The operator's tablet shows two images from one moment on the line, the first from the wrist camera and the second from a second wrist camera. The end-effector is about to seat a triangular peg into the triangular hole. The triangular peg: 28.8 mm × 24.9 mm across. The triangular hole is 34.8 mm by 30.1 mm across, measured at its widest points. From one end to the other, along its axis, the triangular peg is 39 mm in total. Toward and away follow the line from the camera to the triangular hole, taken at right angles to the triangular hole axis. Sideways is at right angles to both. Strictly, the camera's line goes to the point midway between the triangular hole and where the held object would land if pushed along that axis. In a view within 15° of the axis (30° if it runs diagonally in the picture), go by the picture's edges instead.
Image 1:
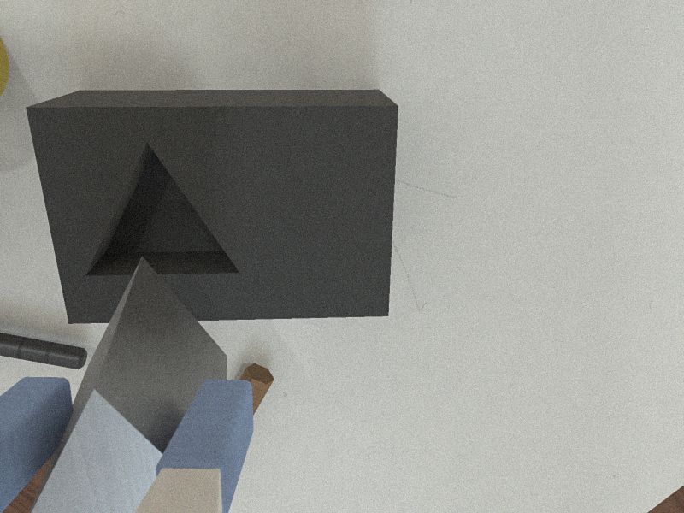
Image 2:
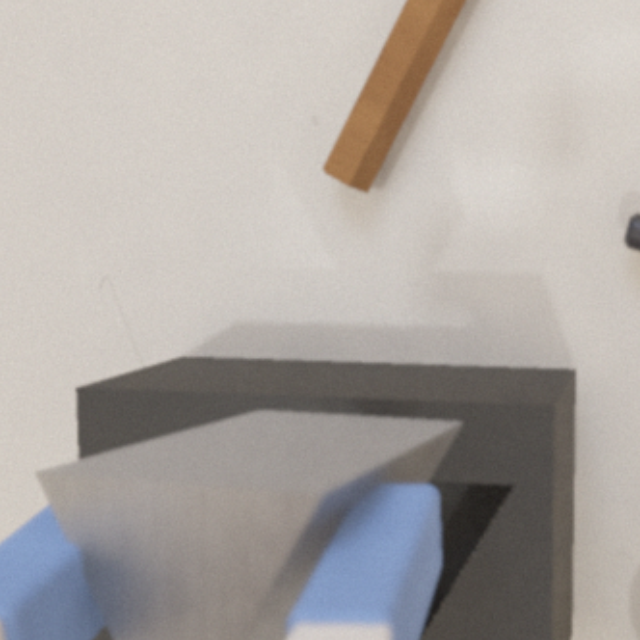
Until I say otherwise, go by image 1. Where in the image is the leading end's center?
(153, 328)
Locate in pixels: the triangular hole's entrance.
(158, 233)
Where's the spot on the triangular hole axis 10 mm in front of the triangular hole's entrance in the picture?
(147, 249)
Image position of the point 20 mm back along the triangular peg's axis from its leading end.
(137, 392)
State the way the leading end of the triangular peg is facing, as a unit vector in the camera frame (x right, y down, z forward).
[-0.14, -0.44, 0.89]
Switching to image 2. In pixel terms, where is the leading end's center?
(358, 478)
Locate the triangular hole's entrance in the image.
(401, 544)
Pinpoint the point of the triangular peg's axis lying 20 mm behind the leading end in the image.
(281, 518)
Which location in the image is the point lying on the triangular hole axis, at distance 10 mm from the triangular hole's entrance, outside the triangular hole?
(380, 570)
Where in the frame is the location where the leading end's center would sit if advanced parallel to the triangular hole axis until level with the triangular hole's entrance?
(395, 446)
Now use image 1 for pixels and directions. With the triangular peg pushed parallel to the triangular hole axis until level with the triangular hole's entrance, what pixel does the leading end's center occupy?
(169, 293)
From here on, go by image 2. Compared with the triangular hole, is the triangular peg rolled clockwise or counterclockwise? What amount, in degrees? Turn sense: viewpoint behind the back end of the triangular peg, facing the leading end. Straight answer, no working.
0 degrees
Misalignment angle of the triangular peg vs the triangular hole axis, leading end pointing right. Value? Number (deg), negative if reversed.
5
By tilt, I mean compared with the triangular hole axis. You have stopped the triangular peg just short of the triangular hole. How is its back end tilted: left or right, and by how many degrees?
Left, 5°
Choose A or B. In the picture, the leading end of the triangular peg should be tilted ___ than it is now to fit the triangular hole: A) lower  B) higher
B
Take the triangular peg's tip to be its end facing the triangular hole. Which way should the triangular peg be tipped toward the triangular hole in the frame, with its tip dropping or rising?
rising
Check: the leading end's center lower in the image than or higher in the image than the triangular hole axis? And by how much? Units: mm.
15.0 mm higher
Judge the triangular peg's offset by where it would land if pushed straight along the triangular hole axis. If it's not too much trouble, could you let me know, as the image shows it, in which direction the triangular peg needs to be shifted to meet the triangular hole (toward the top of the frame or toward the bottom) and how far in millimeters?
Toward the bottom of the frame, 15.0 mm
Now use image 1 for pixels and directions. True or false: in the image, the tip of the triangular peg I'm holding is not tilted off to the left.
False
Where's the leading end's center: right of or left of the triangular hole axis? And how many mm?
8.7 mm right
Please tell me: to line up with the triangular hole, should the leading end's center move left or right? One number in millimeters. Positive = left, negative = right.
8.7
